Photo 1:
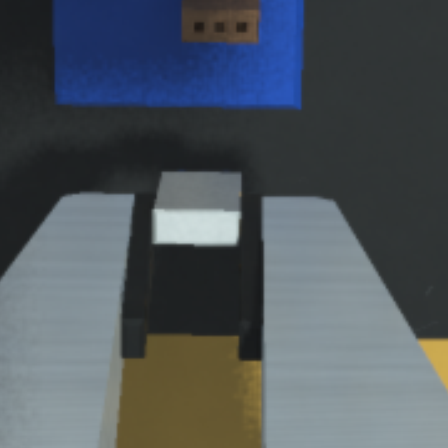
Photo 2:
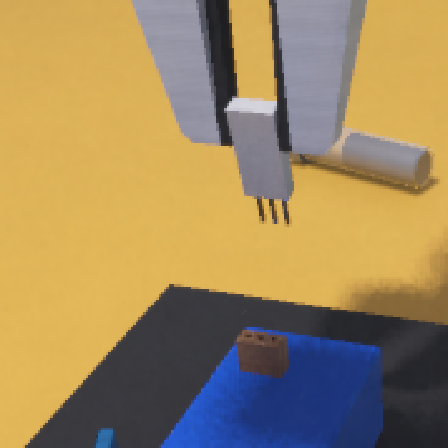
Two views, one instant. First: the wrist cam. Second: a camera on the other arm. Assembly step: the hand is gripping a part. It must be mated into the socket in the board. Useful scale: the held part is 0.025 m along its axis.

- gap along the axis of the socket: 19.9 mm
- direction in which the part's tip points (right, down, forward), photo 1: [0.02, -0.20, 0.98]
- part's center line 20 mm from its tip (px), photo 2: (257, 129)
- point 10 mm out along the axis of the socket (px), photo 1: (218, 59)
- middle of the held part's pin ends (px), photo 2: (276, 222)
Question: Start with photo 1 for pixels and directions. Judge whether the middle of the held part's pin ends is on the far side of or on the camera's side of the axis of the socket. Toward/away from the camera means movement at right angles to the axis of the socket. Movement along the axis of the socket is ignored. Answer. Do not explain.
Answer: far side
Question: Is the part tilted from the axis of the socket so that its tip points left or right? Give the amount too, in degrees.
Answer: right, 1°
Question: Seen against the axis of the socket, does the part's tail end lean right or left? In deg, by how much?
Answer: left, 1°
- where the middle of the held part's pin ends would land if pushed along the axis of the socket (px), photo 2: (284, 312)
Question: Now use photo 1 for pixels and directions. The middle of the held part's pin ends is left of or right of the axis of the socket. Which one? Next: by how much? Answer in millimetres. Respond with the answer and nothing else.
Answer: left, 1.1 mm
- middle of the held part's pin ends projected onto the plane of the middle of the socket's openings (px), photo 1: (207, 101)
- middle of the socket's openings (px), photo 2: (260, 337)
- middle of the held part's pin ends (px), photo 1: (204, 173)
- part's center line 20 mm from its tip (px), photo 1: (197, 216)
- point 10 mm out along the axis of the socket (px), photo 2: (255, 293)
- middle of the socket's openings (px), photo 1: (220, 27)
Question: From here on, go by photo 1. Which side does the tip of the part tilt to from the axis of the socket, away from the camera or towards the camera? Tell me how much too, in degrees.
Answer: away, 13°
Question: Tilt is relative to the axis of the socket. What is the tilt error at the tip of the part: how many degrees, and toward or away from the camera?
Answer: 13° away from the camera
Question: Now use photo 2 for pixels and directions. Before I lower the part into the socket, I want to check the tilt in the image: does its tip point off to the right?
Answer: Yes
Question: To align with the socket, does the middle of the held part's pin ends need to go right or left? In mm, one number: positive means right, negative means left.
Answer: -5.4
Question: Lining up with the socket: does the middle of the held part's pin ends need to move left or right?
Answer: left
